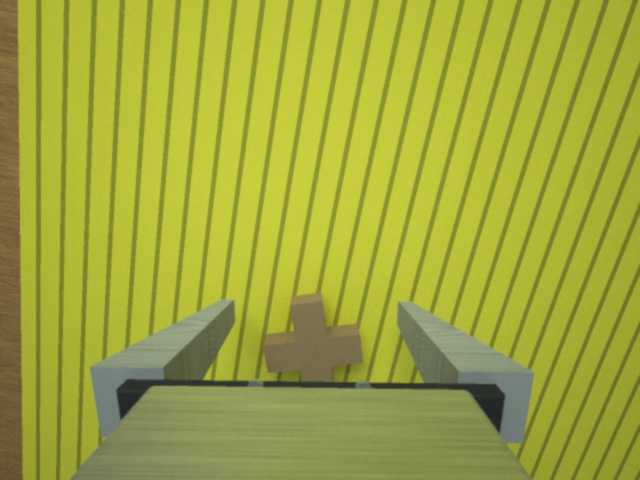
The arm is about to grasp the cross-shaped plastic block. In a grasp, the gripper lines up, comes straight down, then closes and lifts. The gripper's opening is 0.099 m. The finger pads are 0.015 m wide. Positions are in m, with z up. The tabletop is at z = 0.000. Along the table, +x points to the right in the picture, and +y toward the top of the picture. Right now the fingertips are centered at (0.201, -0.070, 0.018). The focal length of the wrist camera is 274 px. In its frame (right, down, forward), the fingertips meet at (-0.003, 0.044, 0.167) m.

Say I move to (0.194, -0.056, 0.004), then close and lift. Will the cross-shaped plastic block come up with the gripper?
No
